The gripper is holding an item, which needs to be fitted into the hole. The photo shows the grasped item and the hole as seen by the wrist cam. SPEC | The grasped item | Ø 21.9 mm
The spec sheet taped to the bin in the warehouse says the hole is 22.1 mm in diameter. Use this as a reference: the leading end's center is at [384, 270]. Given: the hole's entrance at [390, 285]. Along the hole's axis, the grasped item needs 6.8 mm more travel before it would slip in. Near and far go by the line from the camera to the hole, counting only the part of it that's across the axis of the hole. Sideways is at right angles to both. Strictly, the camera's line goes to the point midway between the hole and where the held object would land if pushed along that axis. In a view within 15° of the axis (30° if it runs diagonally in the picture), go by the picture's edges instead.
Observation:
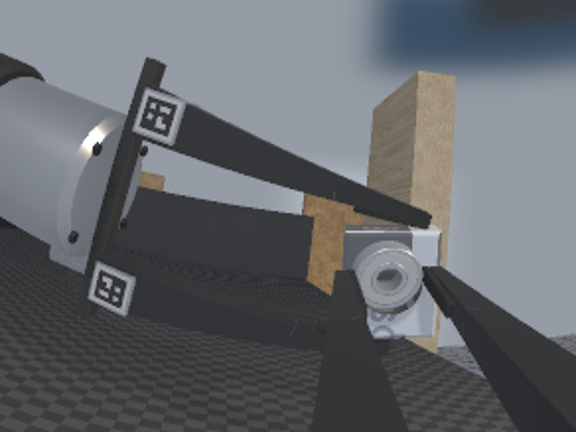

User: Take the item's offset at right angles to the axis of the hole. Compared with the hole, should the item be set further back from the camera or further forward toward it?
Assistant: Further back
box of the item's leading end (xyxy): [351, 240, 417, 298]
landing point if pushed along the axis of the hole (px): [383, 265]
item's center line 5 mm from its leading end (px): [387, 276]
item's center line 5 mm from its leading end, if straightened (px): [386, 274]
